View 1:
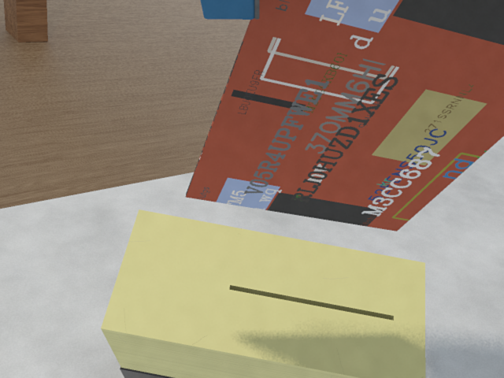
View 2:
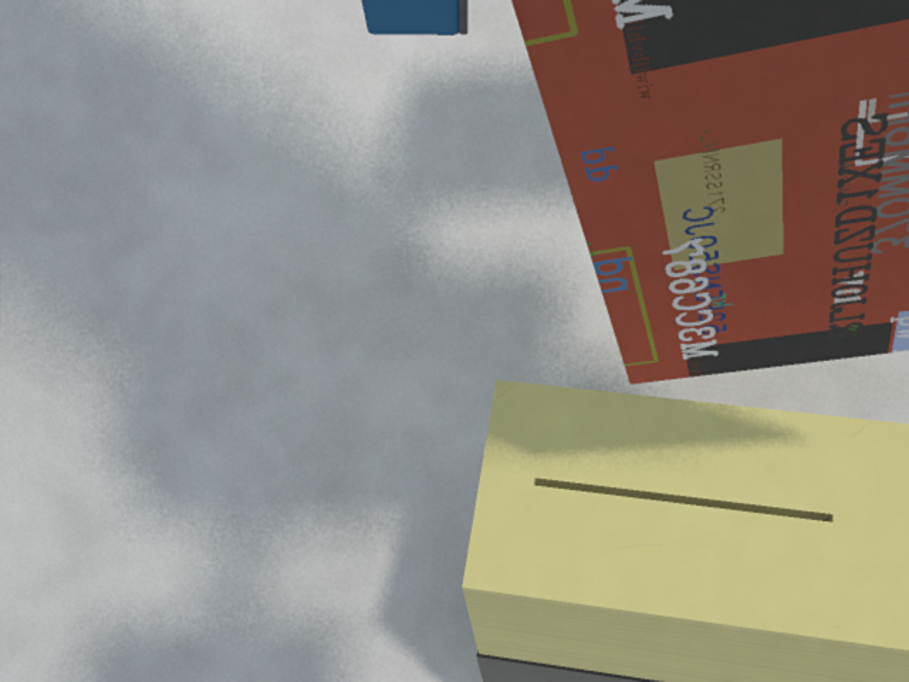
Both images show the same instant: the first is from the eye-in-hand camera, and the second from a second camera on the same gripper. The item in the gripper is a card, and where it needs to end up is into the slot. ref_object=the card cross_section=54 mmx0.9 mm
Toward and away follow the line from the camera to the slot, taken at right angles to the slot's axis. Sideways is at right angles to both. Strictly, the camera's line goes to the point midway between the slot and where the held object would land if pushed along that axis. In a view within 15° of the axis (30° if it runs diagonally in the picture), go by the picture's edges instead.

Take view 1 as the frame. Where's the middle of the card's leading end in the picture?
[295, 213]
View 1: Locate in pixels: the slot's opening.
[311, 302]
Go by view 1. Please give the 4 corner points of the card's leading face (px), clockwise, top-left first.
[191, 195], [391, 227], [391, 230], [191, 198]
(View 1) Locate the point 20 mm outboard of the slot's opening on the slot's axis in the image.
[323, 279]
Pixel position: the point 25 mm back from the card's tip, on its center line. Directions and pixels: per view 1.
[339, 155]
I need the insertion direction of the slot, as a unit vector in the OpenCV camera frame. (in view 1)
[-0.08, 0.52, 0.85]
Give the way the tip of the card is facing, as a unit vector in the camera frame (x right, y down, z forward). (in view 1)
[-0.29, 0.51, 0.81]
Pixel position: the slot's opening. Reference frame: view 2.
[680, 499]
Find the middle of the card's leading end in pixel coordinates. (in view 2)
[829, 358]
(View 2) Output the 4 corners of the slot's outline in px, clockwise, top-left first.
[538, 478], [828, 513], [828, 521], [537, 485]
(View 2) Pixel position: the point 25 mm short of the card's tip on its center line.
[836, 256]
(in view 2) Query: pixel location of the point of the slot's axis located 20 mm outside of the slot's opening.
[693, 455]
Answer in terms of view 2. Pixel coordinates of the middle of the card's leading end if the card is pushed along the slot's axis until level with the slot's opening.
[754, 508]
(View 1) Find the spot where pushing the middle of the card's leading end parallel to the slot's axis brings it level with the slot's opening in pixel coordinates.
[270, 295]
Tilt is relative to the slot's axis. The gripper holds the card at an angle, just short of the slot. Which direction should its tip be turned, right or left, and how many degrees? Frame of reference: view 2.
Left, 10 degrees
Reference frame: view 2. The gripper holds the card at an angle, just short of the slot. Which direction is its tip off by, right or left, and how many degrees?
Right, 10 degrees
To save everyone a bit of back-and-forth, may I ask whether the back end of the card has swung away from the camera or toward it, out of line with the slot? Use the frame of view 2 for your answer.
Toward
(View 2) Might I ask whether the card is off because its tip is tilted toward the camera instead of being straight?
No
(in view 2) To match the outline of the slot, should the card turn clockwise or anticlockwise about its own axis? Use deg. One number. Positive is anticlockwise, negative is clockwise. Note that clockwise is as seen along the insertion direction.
-9
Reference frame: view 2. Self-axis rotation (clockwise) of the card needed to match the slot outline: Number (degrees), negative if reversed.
9
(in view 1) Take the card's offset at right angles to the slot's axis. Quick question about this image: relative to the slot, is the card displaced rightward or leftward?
It's displaced leftward.
